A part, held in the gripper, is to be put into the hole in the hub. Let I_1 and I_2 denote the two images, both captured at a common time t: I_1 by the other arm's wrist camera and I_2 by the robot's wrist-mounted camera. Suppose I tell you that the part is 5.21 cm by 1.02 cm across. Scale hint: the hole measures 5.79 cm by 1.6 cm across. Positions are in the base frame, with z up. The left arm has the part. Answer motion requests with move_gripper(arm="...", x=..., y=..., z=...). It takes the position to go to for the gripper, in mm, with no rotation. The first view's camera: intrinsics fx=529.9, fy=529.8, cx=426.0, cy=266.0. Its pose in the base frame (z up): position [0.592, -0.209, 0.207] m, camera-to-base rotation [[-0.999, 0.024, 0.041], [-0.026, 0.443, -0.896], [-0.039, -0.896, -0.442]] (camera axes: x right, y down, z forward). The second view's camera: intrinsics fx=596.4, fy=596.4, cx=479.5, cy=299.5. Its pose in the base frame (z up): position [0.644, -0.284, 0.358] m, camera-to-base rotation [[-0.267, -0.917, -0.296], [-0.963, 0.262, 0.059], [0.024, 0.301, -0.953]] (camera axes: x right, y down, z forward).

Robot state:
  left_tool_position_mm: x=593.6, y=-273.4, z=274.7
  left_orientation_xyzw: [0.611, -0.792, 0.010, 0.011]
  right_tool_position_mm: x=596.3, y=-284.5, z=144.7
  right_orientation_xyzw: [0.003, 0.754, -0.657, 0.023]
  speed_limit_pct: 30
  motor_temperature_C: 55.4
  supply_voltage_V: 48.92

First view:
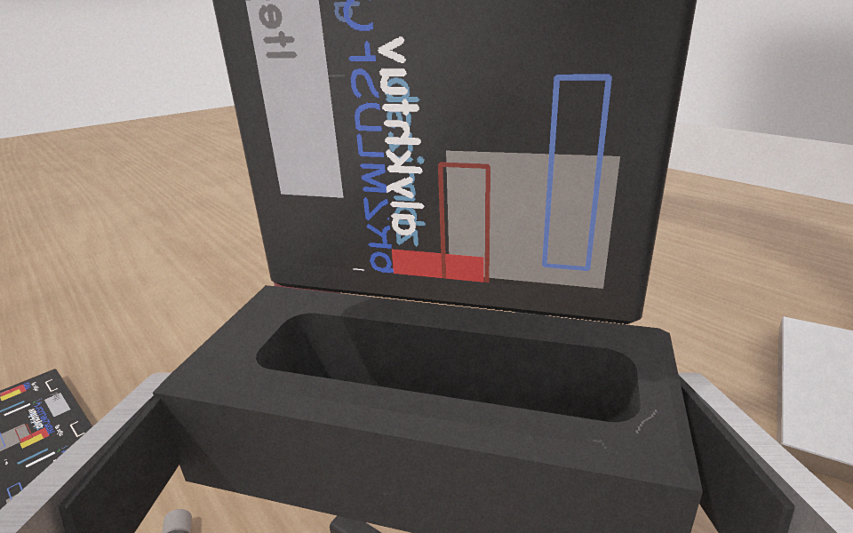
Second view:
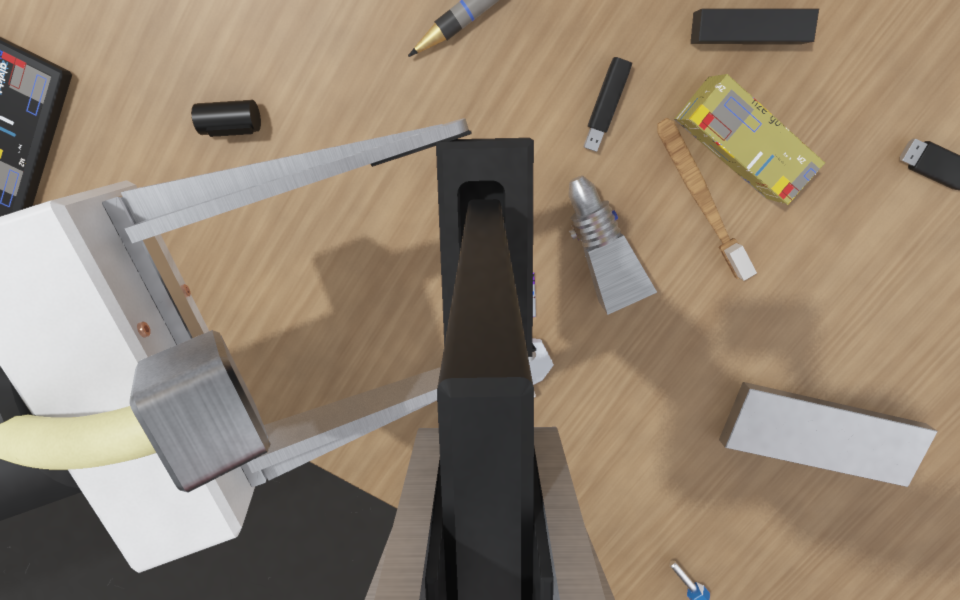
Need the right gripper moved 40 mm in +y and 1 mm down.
move_gripper(arm="right", x=596.3, y=-244.5, z=143.7)
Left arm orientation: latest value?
[0.611, -0.792, 0.010, 0.011]
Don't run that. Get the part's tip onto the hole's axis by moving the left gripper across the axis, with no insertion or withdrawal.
move_gripper(arm="left", x=595.2, y=-272.7, z=274.7)
